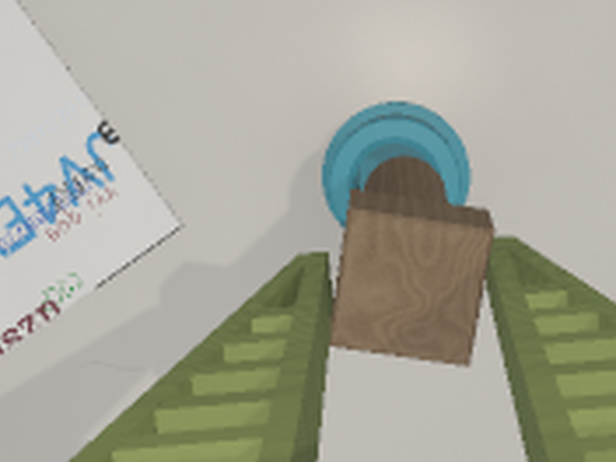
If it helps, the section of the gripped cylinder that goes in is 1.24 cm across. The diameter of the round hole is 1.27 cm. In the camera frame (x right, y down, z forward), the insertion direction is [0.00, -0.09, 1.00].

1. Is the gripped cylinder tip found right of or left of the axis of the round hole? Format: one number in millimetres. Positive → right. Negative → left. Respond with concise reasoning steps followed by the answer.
Leading end at (404,196), round hole at (395,184)
Gap along the axis ≈ 12.3 mm
Pushed straight in, it lands at (404,188)
Its miss has a component of 9.7 px right
Scale that way ≈ 6.32 px/mm
Offset = 9.7 / 6.32 = 1.5 mm
Answer: 1.5
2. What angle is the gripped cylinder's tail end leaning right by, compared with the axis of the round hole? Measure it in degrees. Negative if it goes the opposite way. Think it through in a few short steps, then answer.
Leading end at (404,196)
30 mm back along its center line: (408,256)
If it were straight, that would be at (402,222)
The difference has a component of 5.1 px right
At about 8.05 px/mm, that's 5.1 / 8.05 = 0.6 mm
Its tail end leans asin(0.6 / 30) = 1° that way, so its leading end points left
Answer: 1
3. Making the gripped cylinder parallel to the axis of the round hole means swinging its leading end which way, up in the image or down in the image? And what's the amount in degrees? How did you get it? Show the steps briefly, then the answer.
Leading end at (404,196)
30 mm back along its center line: (408,256)
If it were straight, that would be at (402,222)
The difference has a component of 34.8 px down in the image
At about 7.98 px/mm, that's 34.8 / 7.98 = 4.4 mm
Its tail end leans asin(4.4 / 30) = 8° that way, so its leading end points up in the image
Answer: 8 degrees down
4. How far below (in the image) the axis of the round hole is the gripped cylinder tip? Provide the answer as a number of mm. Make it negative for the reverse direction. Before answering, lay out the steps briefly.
Leading end at (404,196), round hole at (395,184)
Gap along the axis ≈ 12.3 mm
Pushed straight in, it lands at (404,188)
Its miss has a component of 4.6 px down in the image
Scale that way ≈ 6.29 px/mm
Offset = 4.6 / 6.29 = 0.7 mm
Answer: 0.7
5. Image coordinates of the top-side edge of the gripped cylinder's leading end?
(404,156)
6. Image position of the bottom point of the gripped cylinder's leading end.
(404,236)
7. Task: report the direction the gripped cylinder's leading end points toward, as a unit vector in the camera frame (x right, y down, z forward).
[-0.02, -0.23, 0.97]
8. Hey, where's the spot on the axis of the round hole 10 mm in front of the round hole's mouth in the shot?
(394,190)
